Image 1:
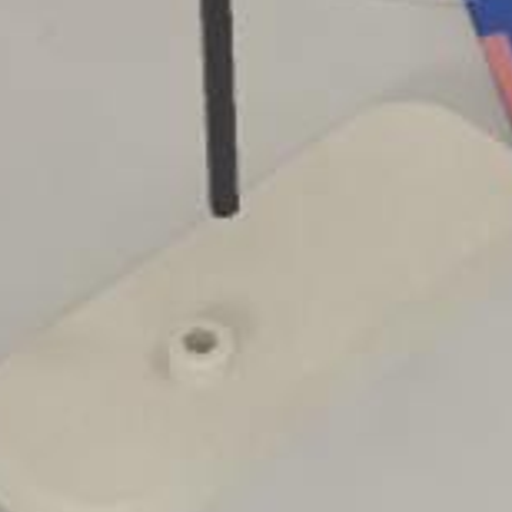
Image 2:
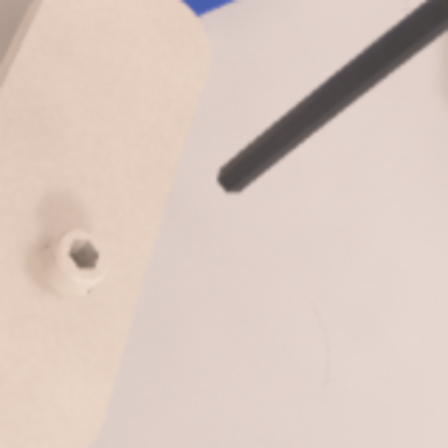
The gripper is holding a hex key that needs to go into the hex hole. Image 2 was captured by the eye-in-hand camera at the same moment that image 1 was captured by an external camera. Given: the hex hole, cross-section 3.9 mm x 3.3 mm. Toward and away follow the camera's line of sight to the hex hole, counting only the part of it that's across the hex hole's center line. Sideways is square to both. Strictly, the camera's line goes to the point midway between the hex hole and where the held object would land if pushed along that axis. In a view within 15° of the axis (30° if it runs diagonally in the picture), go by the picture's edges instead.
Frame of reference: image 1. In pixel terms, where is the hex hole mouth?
(200, 340)
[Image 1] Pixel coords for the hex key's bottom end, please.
(223, 209)
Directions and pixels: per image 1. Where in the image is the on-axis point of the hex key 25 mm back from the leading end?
(216, 17)
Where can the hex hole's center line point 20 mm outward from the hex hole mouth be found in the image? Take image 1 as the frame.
(193, 200)
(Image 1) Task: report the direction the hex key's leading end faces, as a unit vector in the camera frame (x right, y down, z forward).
[-0.03, 0.70, 0.71]
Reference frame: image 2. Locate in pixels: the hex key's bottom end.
(228, 181)
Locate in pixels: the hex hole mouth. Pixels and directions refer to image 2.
(84, 254)
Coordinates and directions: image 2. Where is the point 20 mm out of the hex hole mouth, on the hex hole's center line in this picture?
(179, 166)
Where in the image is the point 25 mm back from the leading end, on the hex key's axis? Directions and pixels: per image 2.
(397, 46)
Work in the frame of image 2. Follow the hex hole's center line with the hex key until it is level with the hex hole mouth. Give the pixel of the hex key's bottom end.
(118, 274)
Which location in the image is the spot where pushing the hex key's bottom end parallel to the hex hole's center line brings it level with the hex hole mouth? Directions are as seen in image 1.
(231, 363)
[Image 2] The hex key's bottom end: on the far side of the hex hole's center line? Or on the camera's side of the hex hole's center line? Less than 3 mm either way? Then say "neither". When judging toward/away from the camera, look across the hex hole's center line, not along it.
neither
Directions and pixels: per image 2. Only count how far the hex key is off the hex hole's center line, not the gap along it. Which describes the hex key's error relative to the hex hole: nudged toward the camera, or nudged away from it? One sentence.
It's nudged away from the camera.
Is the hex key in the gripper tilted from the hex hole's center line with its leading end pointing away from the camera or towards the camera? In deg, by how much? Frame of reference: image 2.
0°
